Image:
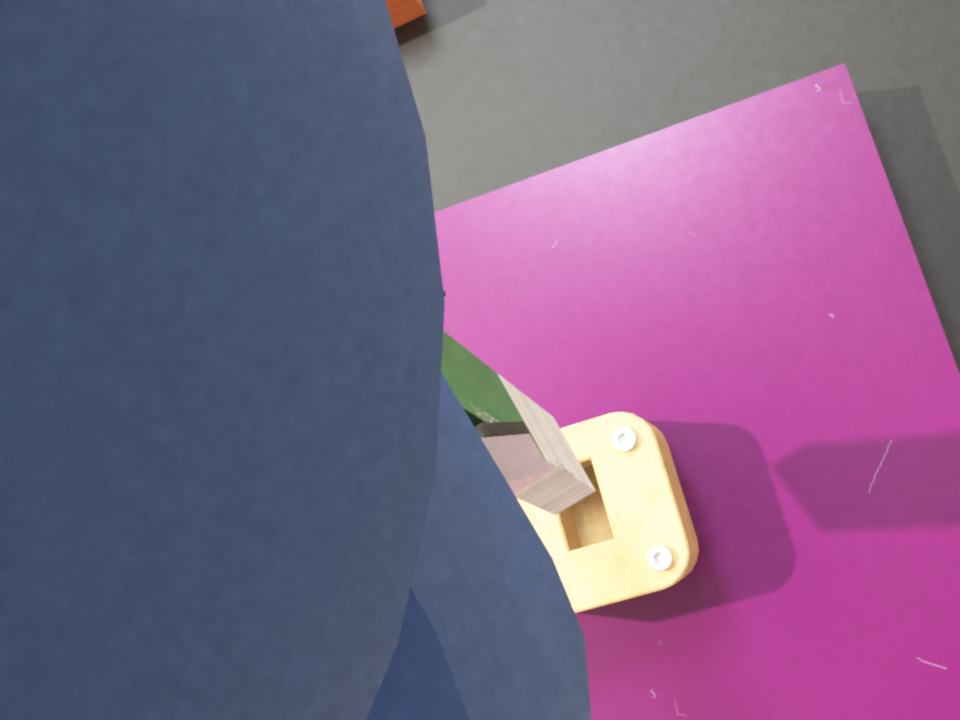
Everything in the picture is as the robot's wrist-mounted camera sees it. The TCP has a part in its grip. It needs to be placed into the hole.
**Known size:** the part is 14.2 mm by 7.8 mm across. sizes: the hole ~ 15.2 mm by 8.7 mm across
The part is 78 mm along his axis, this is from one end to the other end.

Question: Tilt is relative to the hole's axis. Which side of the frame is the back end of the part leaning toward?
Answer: Left
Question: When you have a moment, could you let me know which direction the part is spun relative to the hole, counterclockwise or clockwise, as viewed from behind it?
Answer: Counterclockwise
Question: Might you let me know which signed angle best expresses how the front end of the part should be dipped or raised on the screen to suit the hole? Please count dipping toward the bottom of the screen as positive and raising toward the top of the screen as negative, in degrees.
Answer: -7°
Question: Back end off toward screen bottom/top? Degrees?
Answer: Toward screen top, 7°
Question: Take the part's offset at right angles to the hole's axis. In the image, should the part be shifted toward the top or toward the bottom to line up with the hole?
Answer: Toward the bottom
